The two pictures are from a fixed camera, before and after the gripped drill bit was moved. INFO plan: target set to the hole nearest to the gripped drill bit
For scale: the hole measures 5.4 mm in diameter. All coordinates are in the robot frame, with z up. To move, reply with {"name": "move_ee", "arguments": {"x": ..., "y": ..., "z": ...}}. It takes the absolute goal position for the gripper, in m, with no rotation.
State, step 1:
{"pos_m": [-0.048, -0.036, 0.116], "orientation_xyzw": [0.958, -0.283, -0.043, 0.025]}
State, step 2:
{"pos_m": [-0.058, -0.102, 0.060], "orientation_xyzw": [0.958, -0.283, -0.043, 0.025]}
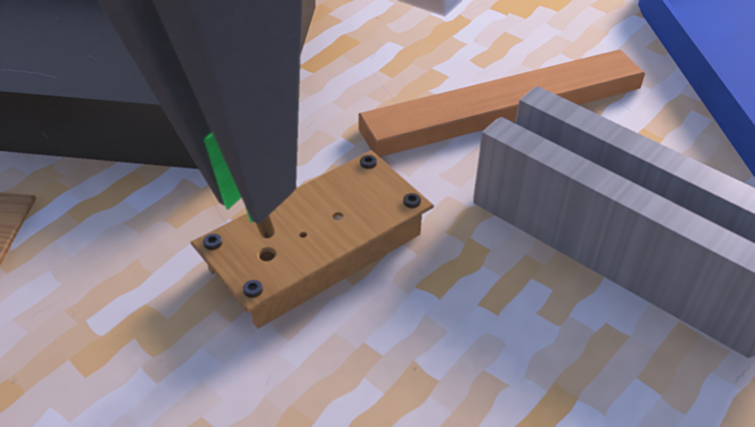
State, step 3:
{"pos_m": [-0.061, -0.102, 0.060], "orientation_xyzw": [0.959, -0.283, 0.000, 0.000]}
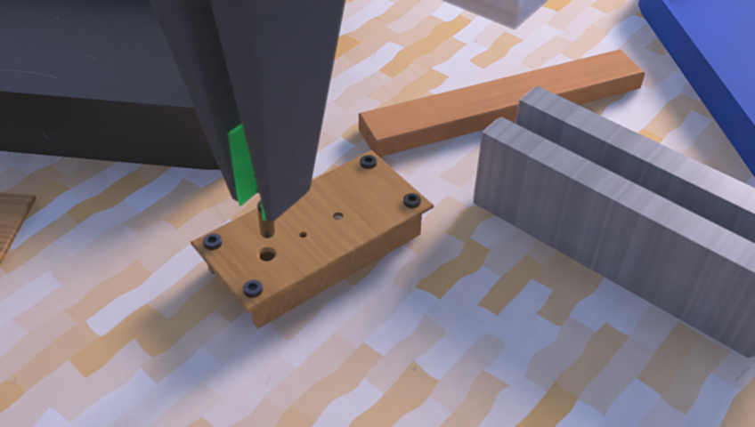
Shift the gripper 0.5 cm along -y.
{"name": "move_ee", "arguments": {"x": -0.061, "y": -0.107, "z": 0.060}}
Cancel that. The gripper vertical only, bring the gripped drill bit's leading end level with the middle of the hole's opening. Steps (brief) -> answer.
Now at [-0.061, -0.102, 0.060]
Move by [0.000, 0.000, -0.010]
x: -0.061 + 0.000 = -0.061
y: -0.102 + 0.000 = -0.102
z: 0.060 - 0.010 = 0.050
Answer: {"name": "move_ee", "arguments": {"x": -0.061, "y": -0.102, "z": 0.050}}
